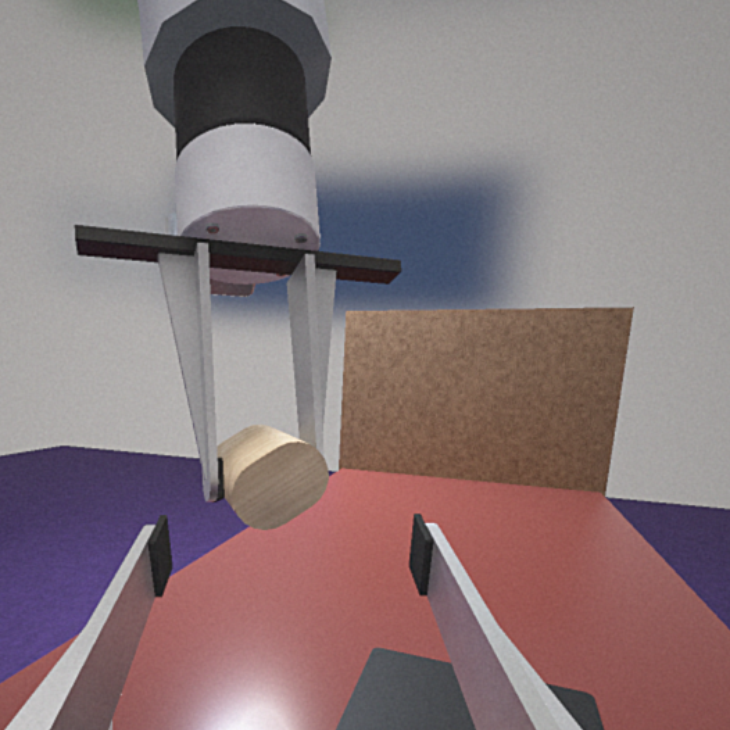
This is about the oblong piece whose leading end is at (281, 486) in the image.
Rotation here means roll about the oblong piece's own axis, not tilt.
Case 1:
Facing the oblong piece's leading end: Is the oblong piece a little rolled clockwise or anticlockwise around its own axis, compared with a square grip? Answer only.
Anticlockwise
